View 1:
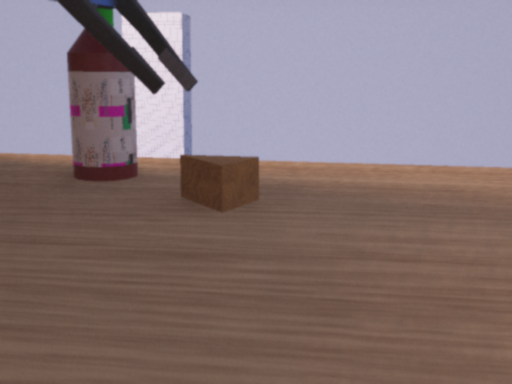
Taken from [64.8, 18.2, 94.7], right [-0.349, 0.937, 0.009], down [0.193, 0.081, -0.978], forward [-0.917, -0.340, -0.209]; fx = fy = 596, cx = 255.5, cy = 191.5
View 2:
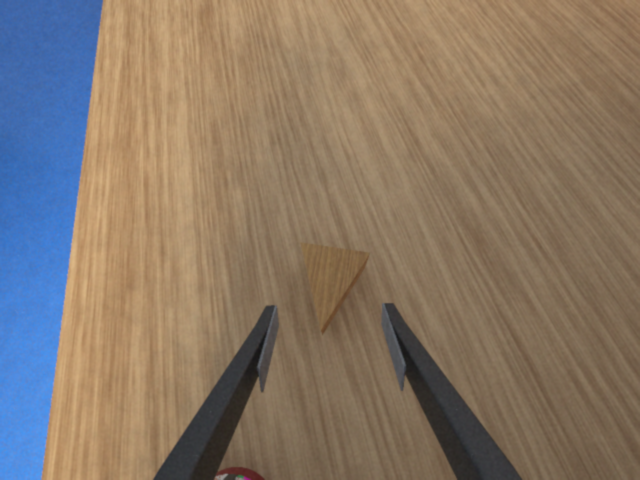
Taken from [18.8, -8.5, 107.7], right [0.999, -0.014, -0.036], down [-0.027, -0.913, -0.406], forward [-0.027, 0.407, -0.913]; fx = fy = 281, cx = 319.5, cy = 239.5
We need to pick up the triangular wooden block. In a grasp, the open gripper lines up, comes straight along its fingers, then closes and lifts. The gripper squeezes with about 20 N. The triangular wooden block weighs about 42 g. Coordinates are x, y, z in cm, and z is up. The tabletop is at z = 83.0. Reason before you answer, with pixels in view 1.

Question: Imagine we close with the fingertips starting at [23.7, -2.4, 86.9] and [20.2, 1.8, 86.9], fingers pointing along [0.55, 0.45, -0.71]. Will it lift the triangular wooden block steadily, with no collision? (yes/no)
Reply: Open fingertips: [191, 166] and [256, 163]
Their height above the table: 3.9 cm
Way in: clear.
The fingers overlap it by 0.5 cm from their tips.
They meet a corner or a slope.
That's too steep for friction to hold.
Answer: no
